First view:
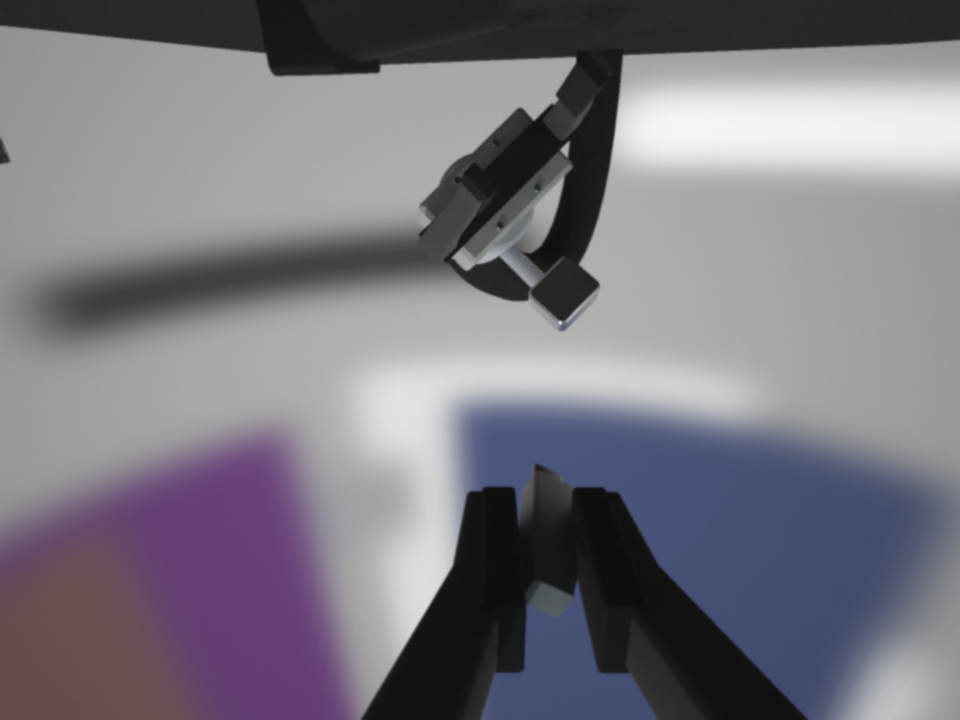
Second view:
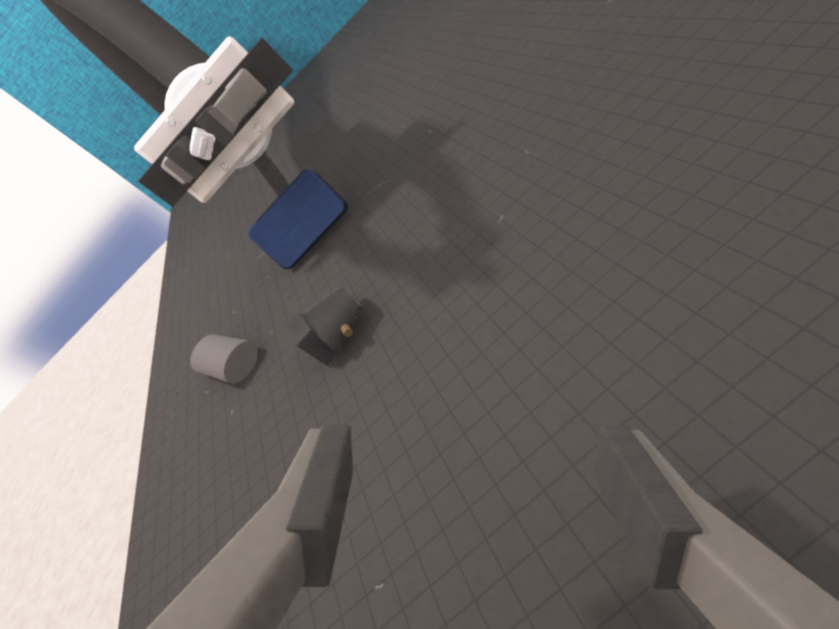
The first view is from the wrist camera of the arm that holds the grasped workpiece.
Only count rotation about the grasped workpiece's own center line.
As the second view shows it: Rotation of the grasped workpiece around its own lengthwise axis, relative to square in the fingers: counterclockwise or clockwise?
counterclockwise
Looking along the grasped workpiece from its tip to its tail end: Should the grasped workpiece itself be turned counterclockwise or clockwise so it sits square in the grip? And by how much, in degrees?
26° clockwise
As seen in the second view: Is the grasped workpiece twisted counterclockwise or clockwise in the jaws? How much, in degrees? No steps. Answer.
26° counterclockwise
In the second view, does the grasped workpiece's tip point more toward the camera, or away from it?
toward
